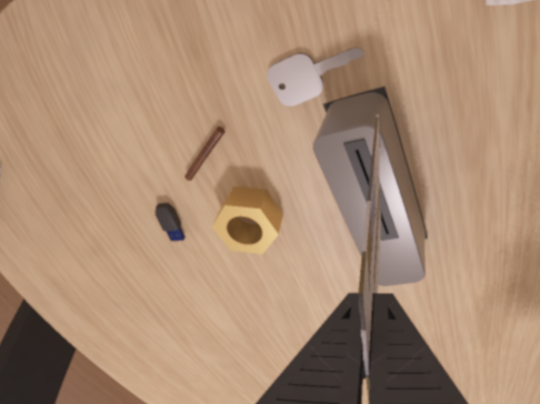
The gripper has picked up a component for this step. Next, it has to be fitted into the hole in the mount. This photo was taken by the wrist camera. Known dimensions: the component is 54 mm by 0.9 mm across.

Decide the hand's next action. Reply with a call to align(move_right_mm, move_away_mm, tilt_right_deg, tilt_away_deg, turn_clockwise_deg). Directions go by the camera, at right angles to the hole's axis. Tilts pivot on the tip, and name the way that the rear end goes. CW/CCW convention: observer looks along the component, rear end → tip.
align(-1.1, 28.9, -2, 5, -15)
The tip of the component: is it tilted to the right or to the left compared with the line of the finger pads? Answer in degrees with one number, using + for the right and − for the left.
0
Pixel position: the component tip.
(378, 177)
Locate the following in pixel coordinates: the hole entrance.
(373, 195)
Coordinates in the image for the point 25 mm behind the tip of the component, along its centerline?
(376, 214)
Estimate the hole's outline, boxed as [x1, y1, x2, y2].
[355, 150, 389, 233]
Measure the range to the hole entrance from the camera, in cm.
18.9 cm
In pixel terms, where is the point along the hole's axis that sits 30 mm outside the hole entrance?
(367, 237)
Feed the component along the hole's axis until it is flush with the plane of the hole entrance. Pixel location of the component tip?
(382, 146)
